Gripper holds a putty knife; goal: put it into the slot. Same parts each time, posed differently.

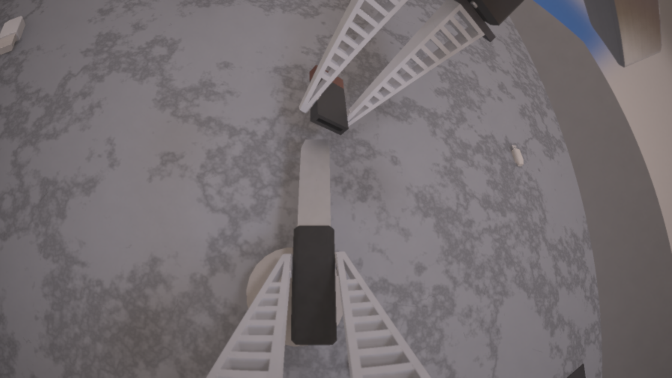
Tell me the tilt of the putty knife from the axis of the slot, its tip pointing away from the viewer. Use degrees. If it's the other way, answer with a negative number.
2
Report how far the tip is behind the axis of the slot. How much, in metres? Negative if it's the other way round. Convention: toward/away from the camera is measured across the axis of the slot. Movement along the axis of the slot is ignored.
0.0108
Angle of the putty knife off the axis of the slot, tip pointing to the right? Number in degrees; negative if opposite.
2
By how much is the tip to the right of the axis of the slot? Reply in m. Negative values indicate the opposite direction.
-0.0097
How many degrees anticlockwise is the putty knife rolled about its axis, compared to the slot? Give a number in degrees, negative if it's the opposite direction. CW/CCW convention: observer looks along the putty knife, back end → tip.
37
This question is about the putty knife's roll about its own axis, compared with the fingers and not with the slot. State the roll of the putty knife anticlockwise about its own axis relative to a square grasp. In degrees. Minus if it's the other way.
0

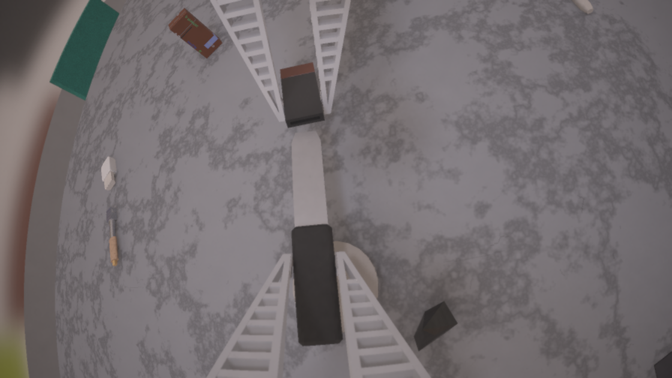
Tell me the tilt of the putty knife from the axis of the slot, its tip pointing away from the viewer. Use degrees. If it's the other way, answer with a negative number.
0
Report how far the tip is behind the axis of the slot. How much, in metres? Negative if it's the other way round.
0.0027
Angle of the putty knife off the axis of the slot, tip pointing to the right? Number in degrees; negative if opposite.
5
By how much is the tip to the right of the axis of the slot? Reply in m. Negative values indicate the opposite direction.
-0.0009
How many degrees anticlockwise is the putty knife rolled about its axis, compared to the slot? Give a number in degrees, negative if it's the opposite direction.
-3
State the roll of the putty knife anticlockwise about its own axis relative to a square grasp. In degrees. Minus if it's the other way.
4

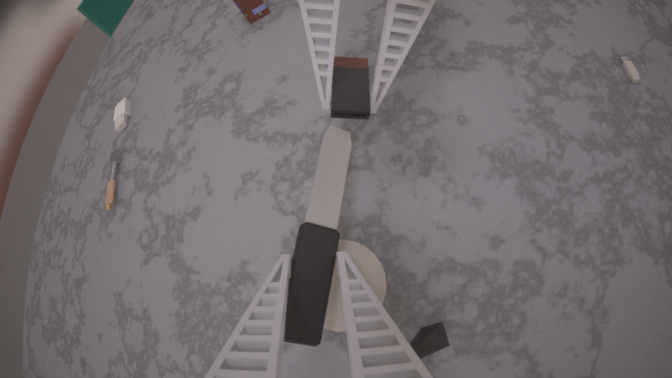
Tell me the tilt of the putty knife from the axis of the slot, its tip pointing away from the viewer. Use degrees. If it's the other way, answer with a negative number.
-1
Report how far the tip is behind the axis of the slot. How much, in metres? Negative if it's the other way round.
0.0022
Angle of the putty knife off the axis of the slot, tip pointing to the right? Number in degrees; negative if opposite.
8
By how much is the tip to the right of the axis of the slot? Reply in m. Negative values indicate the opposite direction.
-0.0064
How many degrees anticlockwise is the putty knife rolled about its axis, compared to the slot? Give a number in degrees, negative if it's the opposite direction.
-19
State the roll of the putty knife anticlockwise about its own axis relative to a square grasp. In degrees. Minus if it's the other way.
-19

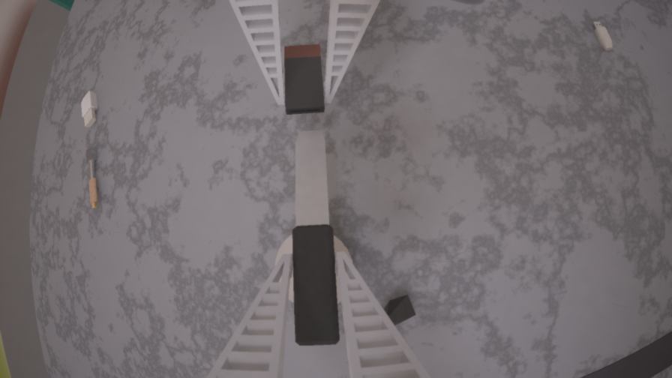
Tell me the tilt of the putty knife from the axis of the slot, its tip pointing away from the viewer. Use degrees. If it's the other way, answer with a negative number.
14
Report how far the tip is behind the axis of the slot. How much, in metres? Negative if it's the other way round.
0.0037
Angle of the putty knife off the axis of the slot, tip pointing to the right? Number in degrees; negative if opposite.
2
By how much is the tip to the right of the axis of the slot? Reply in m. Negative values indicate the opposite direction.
0.0024
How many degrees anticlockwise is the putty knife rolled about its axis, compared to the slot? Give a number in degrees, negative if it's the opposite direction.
2
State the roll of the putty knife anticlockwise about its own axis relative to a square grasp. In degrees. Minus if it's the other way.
2

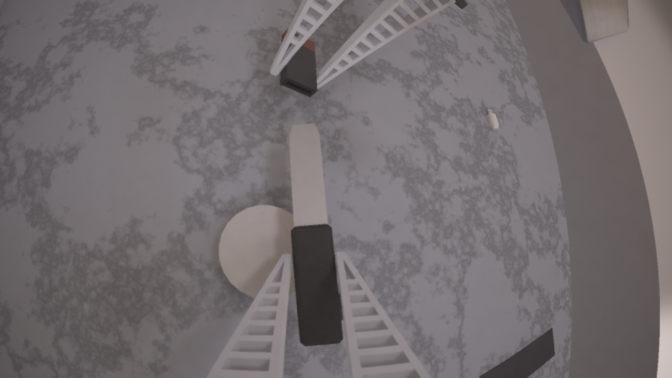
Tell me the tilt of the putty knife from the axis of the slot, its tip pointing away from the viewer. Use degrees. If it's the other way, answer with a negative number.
-3
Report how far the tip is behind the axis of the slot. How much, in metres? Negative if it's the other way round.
0.0017
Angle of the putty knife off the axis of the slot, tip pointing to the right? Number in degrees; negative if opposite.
-1
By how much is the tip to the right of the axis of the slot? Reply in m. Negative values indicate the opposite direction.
0.0024
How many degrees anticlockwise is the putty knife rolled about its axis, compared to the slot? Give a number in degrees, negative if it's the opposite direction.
39
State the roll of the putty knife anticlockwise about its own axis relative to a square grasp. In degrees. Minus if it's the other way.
0

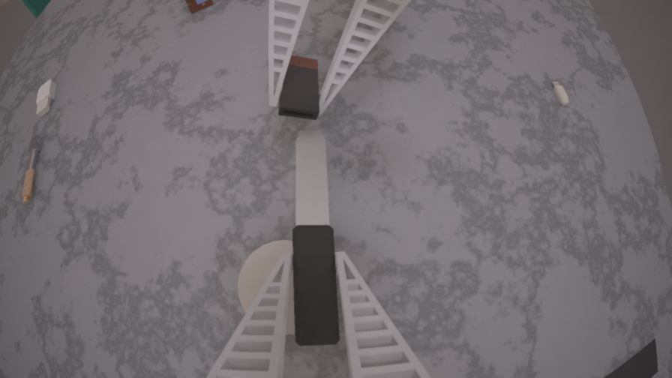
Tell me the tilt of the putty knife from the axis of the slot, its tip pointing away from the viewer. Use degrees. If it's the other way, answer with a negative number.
0
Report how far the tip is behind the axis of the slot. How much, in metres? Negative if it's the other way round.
0.0080
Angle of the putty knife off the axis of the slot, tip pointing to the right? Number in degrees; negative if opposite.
0
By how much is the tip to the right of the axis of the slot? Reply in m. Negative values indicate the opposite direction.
0.0073
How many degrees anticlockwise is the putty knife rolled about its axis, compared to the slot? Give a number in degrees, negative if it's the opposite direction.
11
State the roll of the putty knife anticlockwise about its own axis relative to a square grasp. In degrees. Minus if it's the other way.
-5

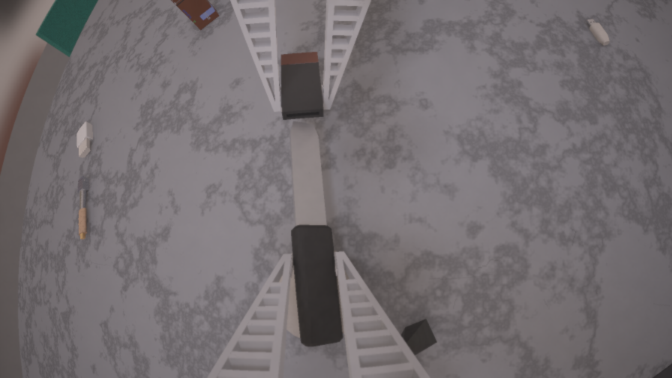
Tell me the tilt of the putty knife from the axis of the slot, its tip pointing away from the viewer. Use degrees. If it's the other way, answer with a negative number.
-4
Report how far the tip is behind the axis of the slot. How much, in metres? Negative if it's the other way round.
0.0060
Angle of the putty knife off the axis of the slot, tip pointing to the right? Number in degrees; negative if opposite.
0
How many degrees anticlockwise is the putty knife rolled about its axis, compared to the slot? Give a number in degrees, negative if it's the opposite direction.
-28
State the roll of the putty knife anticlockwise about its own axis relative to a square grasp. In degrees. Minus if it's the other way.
-28
